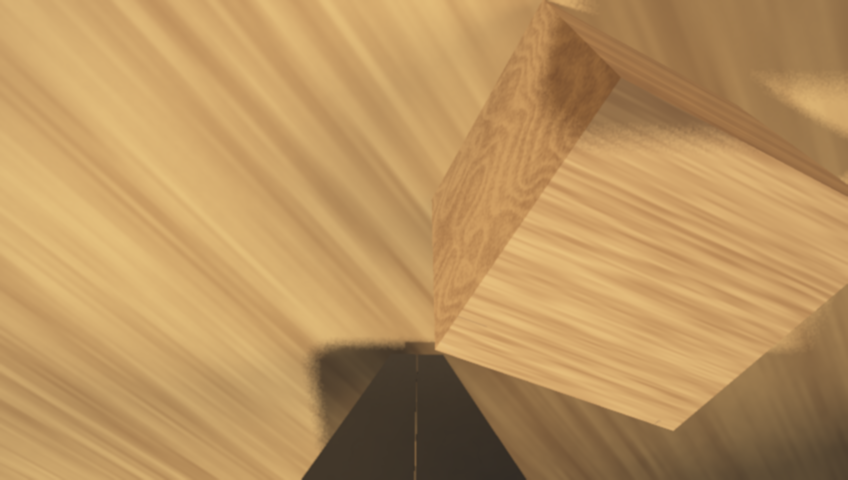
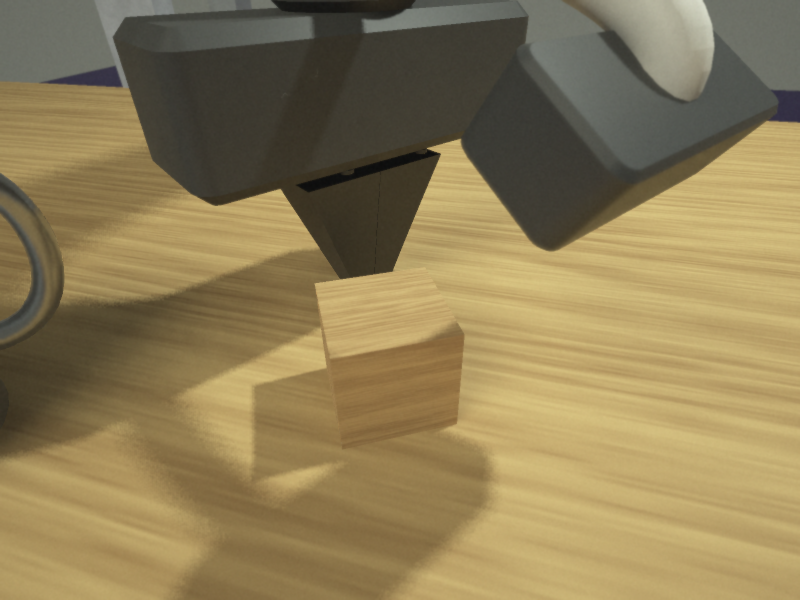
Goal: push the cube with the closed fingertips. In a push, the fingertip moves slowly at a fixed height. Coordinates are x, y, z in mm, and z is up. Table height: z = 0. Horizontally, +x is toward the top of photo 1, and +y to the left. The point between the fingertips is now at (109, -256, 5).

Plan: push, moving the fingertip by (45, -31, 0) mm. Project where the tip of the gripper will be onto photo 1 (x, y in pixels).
(577, 207)

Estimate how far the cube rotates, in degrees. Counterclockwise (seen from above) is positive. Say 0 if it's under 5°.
24

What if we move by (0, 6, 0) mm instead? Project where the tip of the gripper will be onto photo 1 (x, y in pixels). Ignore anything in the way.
(391, 371)
